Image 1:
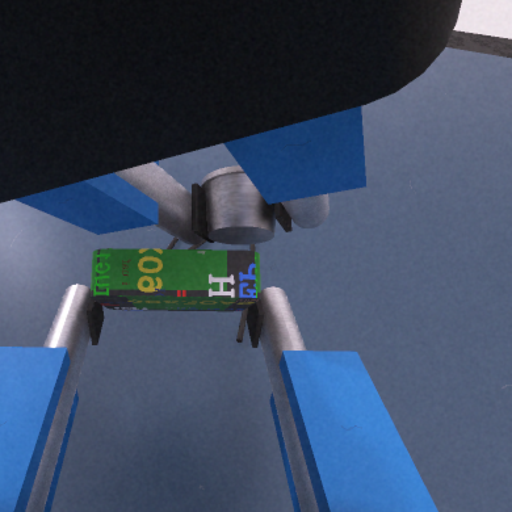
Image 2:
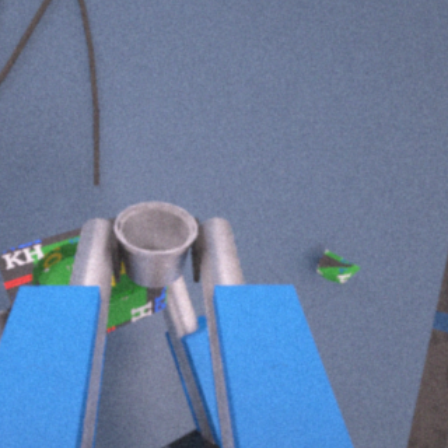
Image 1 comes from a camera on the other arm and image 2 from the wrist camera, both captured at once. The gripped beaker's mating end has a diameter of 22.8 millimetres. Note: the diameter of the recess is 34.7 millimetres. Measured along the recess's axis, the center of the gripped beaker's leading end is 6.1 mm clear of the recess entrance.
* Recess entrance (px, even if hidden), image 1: (169, 263)
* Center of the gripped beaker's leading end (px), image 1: (240, 236)
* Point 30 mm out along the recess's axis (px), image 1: (170, 191)
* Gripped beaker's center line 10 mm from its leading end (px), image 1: (241, 209)
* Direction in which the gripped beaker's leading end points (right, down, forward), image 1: [-0.05, 0.99, -0.16]
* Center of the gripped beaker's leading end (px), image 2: (153, 265)
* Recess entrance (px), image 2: (76, 270)
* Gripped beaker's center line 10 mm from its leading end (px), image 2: (154, 245)
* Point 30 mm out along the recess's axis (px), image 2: (67, 208)
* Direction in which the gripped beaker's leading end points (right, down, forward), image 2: [-0.05, 0.80, 0.60]
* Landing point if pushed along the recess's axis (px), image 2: (153, 276)
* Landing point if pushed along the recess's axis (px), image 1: (241, 253)

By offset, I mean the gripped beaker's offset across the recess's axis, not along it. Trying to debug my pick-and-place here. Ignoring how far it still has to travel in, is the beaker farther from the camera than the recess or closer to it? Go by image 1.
Closer

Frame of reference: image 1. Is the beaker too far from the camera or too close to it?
Too close to the camera, by 15 mm.

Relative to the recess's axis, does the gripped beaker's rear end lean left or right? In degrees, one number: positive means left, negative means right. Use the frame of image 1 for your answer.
-1.9
